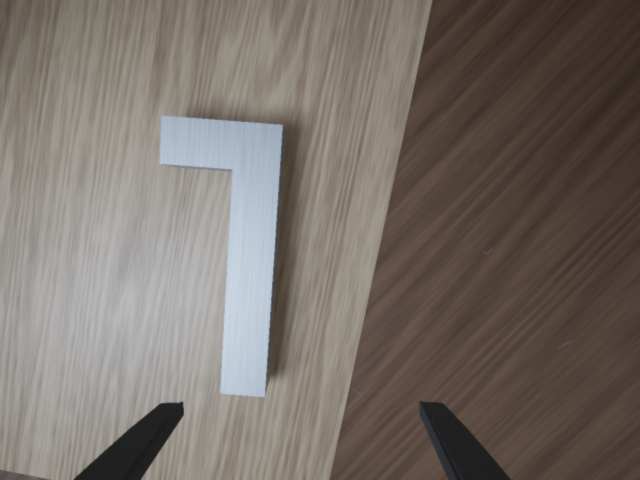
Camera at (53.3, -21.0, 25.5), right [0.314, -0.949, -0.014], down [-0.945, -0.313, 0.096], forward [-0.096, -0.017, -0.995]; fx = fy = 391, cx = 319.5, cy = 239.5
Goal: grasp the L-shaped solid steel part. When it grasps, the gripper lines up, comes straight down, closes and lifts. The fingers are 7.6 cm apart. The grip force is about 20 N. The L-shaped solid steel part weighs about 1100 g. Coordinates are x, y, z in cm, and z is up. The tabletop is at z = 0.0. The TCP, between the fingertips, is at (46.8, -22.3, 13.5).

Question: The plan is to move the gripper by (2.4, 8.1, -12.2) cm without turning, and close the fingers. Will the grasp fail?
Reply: Yes

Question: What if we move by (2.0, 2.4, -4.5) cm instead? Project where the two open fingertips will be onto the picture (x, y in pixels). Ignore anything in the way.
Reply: (181, 295) and (357, 294)

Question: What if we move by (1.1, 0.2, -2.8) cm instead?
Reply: (212, 344) and (406, 344)

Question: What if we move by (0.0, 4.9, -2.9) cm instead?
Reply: (91, 331) and (283, 330)
